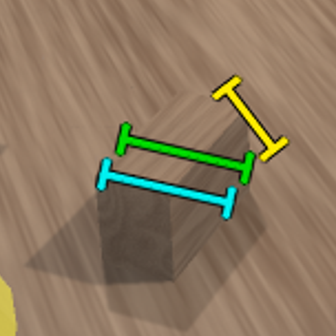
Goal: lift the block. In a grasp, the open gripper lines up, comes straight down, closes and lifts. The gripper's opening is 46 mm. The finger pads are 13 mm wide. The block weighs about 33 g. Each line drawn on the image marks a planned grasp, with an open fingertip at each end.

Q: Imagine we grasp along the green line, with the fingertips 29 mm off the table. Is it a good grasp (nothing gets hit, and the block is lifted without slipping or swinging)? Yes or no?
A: Yes
